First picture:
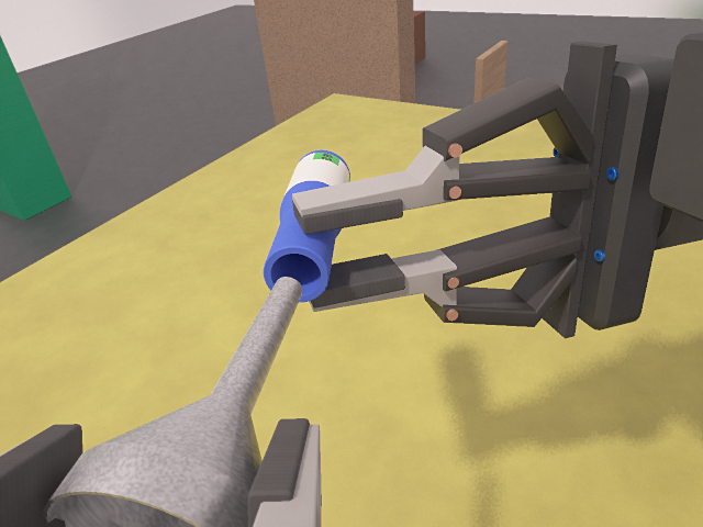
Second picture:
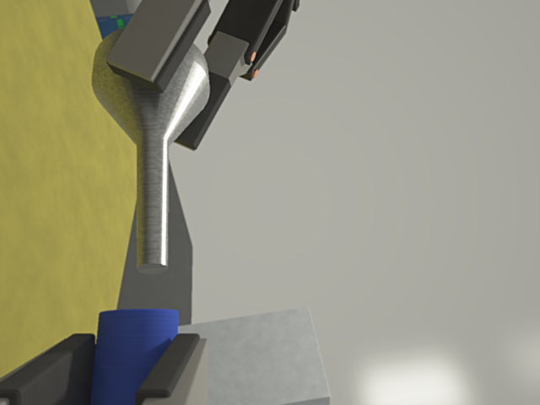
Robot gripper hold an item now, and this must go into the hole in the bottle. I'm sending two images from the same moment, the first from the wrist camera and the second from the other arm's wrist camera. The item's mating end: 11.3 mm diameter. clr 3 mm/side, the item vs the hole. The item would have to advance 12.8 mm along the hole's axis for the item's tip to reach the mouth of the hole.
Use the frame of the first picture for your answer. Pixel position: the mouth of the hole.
(295, 275)

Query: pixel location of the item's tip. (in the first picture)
(289, 288)

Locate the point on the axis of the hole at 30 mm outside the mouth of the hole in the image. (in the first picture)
(281, 328)

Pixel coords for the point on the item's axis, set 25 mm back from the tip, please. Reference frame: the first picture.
(261, 342)

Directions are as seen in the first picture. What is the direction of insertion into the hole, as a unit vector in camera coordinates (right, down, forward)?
[0.05, -0.49, 0.87]

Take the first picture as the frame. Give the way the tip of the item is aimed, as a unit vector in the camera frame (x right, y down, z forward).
[0.22, -0.58, 0.79]

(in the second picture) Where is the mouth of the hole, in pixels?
(139, 311)

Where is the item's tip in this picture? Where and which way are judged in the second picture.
(152, 268)

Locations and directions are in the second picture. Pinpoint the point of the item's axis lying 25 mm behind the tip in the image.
(152, 198)

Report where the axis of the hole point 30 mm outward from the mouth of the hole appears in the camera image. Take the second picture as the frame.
(146, 215)

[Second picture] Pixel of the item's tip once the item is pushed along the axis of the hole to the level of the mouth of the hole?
(150, 311)

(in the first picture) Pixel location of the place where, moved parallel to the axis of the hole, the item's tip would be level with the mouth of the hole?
(294, 268)

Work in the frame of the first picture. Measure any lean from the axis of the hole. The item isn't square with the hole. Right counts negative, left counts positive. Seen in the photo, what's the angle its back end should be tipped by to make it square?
-8°

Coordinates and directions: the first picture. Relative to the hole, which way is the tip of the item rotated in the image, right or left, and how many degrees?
Right, 8 degrees

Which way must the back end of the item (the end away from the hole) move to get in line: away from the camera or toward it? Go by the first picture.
Toward it

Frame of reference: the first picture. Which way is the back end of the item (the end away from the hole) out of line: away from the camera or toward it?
Away from the camera

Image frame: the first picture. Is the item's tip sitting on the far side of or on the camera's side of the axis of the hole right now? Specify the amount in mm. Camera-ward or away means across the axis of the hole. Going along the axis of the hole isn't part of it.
2.8 mm to the camera's side

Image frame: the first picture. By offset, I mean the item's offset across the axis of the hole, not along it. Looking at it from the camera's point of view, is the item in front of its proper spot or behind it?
front
